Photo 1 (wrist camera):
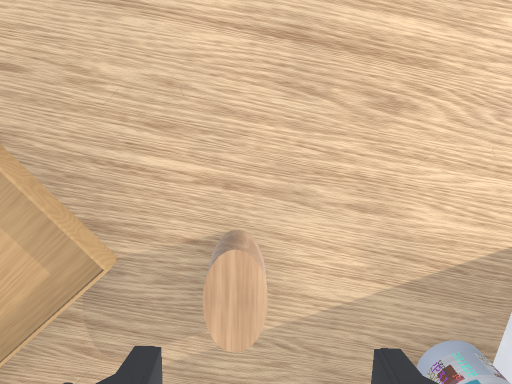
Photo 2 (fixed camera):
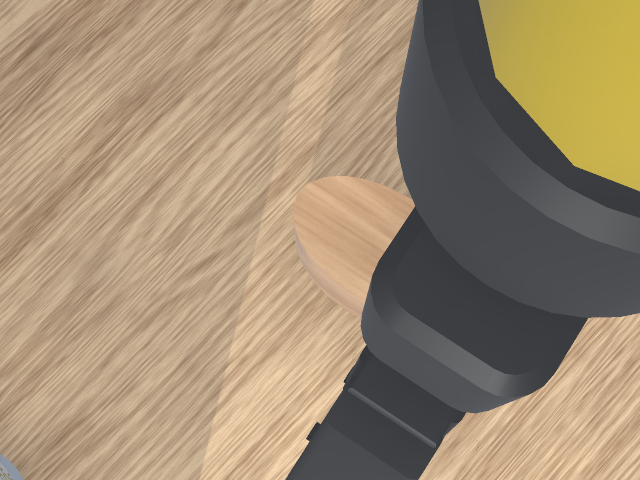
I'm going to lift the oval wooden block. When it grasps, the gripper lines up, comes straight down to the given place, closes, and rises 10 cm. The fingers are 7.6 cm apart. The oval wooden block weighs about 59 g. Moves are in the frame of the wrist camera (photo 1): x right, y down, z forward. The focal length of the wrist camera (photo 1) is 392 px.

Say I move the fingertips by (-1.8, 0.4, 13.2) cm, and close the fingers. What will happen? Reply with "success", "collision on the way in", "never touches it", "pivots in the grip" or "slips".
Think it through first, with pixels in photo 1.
Open fingertips: (181, 288) and (290, 290)
Their height above the table: 2.2 cm
Way in: clear.
The fingers overlap it by 1.8 cm from their tips.
Width at the pads: 4.2 cm
Once gripped, the pads press on it head-on.
Weight: about 59 g
Center of mass: (236, 288), 0.0 cm horizontally from the middle of where it's gripped
The pads can hold that.
Answer: success

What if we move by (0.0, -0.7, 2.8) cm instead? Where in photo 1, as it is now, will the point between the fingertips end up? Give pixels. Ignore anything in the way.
(265, 324)

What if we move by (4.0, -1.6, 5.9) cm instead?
(342, 285)
